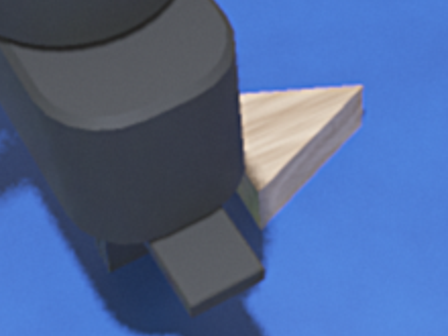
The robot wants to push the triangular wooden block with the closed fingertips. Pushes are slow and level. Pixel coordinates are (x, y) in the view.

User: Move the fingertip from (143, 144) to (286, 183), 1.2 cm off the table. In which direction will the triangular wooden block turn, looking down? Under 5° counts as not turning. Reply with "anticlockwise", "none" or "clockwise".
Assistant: anticlockwise
